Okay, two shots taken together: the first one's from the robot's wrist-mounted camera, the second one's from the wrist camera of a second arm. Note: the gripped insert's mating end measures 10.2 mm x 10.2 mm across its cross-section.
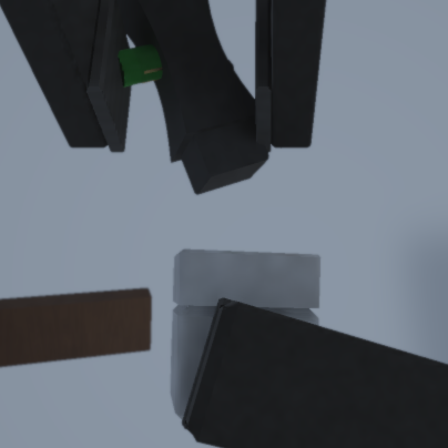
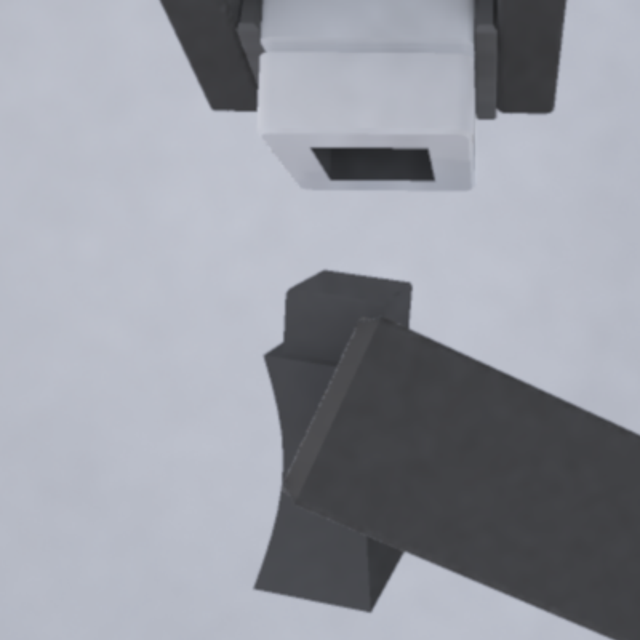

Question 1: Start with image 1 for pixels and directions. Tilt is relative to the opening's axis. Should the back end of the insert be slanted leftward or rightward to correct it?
It should be slanted rightward.
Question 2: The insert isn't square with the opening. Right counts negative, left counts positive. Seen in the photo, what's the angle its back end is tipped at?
23°
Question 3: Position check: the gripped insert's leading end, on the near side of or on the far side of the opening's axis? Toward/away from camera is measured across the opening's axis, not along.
Far side
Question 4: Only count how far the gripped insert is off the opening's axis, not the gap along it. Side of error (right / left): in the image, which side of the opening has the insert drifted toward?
Left
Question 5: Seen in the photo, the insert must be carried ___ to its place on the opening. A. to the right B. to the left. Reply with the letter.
A
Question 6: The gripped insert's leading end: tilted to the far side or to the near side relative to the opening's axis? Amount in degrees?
Near side, 3 deg
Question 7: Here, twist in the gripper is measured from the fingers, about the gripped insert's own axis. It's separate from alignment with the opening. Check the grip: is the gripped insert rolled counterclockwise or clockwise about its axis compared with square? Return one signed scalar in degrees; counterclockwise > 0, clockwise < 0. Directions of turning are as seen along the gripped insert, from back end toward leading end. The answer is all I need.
20
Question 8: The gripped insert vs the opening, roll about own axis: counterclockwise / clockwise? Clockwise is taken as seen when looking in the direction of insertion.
Counterclockwise
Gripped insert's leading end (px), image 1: (231, 177)
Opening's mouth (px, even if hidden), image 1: (242, 254)
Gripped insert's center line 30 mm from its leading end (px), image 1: (162, 2)
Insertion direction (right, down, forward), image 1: [-0.03, 1.00, -0.01]
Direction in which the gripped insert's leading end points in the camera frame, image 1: [0.37, 0.93, -0.02]
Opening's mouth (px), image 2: (376, 165)
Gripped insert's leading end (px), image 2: (352, 284)
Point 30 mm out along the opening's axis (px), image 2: (368, 462)
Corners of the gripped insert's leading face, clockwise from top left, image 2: (289, 288), (324, 269), (410, 281), (383, 302)
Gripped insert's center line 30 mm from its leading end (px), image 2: (334, 547)
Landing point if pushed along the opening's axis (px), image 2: (355, 169)
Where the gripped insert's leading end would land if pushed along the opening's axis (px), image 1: (229, 254)
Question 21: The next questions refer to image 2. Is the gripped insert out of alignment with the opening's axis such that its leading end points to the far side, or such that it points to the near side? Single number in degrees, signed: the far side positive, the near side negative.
-23
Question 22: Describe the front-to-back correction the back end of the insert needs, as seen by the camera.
Leaning toward the camera
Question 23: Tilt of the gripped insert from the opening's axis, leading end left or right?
Right
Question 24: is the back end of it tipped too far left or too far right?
left
